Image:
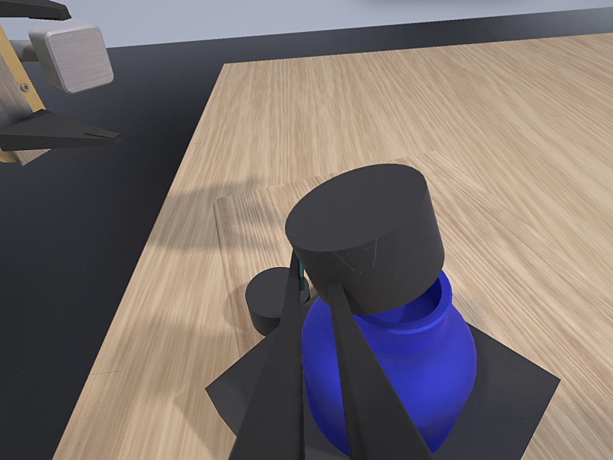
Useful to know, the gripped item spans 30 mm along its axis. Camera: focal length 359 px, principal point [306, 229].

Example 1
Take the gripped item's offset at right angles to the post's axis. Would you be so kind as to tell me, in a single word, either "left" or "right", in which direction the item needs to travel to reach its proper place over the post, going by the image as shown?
right
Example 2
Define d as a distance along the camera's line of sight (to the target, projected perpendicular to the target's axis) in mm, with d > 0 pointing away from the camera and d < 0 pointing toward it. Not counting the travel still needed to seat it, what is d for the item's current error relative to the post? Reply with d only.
-6.3
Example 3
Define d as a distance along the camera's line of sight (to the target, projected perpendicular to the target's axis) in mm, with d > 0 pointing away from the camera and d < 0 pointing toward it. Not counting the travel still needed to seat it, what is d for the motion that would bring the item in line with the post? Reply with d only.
6.3
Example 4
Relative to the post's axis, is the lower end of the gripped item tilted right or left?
Right
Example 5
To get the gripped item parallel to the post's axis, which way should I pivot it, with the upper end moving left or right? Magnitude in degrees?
21° right
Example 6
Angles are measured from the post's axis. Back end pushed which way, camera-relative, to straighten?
Toward the camera.
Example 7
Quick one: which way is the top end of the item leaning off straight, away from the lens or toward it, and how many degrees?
Away from the lens, 3°
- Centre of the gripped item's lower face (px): [375, 263]
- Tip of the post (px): [393, 283]
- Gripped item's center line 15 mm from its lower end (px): [364, 234]
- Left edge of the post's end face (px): [340, 275]
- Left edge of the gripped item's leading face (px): [316, 271]
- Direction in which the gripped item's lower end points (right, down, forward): [0.39, 0.77, 0.50]
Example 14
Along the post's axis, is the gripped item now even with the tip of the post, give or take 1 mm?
No
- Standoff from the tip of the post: 17.6 mm
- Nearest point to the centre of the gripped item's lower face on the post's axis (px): [397, 254]
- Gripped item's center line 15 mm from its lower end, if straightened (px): [378, 235]
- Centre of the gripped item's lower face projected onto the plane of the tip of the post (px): [373, 292]
